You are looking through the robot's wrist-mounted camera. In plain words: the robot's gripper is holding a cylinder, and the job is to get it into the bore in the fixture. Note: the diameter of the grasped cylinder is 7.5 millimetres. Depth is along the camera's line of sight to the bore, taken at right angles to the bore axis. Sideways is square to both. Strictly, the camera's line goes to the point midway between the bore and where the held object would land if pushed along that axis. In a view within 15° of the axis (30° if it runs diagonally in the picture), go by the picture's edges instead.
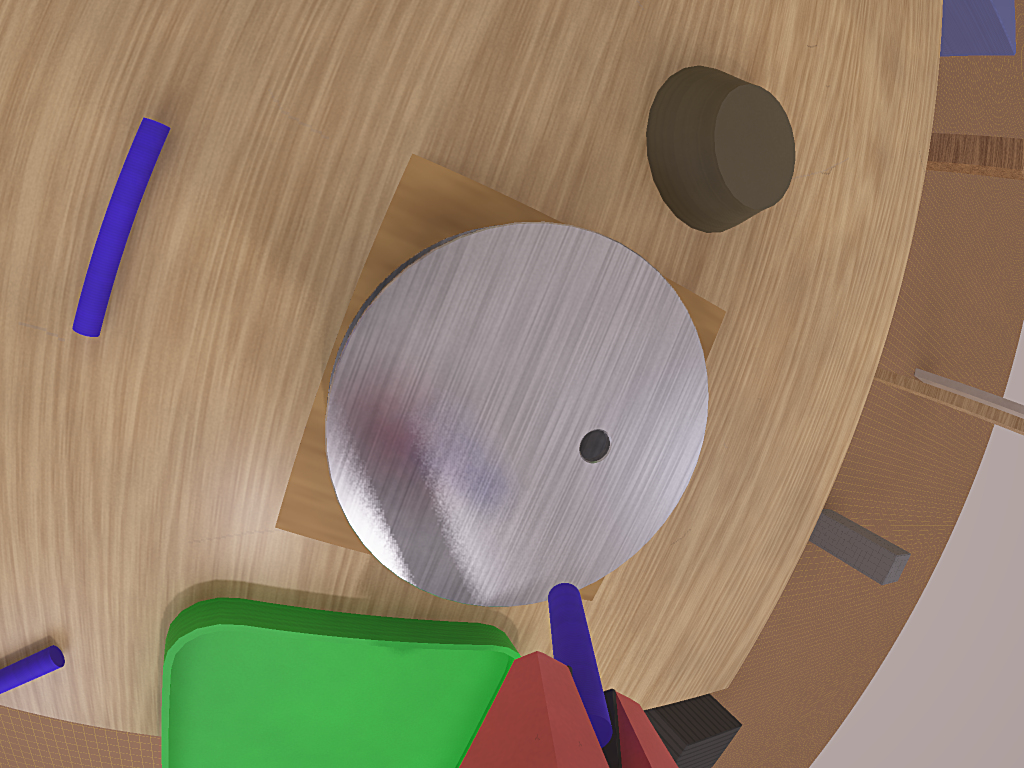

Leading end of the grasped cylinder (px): [564, 597]
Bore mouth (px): [595, 446]
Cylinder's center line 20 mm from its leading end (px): [570, 637]
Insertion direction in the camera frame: [-0.29, -0.23, 0.93]
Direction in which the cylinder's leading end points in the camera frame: [0.02, -0.03, 1.00]
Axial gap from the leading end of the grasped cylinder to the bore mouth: 28 mm
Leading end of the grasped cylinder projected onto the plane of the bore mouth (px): [526, 540]
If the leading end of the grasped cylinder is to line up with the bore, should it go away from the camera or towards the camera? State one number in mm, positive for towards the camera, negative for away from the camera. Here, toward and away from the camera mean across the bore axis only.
8
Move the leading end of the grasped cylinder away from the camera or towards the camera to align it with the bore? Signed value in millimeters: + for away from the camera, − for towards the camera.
-8
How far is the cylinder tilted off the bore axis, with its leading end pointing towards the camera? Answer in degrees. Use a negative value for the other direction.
-21
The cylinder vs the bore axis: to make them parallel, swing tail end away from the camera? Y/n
Yes
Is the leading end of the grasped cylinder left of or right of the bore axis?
Left
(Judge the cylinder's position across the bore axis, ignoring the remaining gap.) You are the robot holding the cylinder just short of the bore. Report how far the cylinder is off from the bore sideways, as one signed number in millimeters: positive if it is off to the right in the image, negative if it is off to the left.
-31 mm
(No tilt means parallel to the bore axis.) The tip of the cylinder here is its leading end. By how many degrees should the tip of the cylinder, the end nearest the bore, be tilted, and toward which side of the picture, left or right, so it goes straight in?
6° to the left
